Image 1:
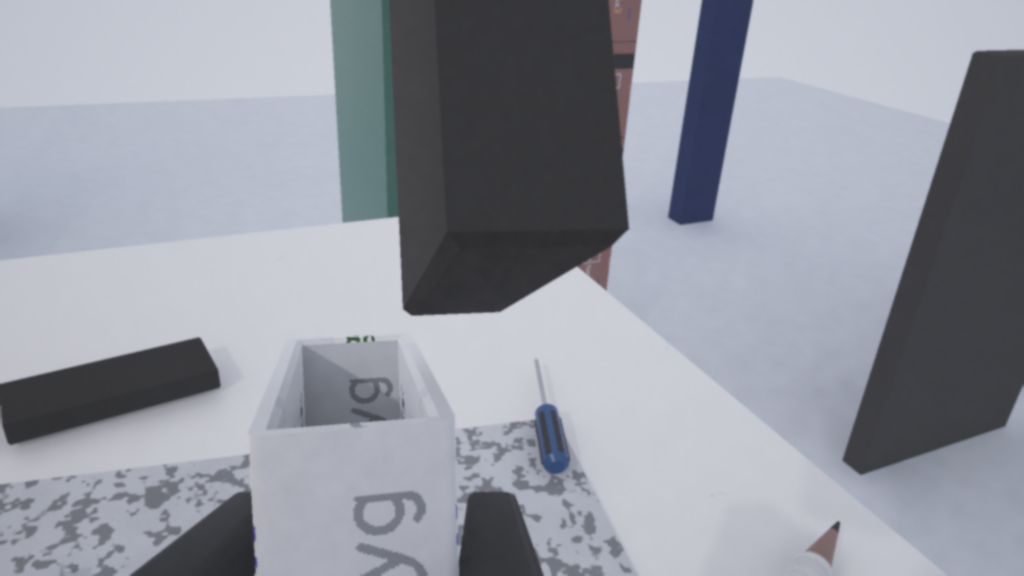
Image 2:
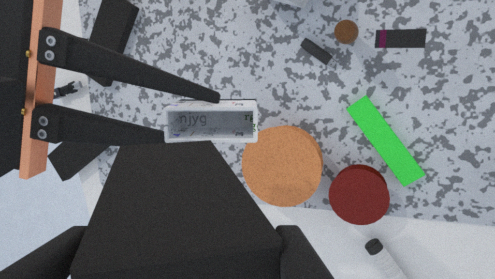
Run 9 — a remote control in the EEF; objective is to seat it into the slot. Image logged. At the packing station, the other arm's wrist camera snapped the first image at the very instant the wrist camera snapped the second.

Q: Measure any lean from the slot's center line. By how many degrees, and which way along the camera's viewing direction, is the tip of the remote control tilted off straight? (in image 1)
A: 15° toward the camera
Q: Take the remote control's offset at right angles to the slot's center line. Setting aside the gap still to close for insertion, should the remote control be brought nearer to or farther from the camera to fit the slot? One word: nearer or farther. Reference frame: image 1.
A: farther
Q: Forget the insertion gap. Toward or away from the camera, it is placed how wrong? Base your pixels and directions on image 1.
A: Too much toward the camera
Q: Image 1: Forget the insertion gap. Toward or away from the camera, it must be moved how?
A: Away from the camera
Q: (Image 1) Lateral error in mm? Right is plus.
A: 16 mm
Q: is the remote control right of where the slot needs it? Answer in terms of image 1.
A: yes
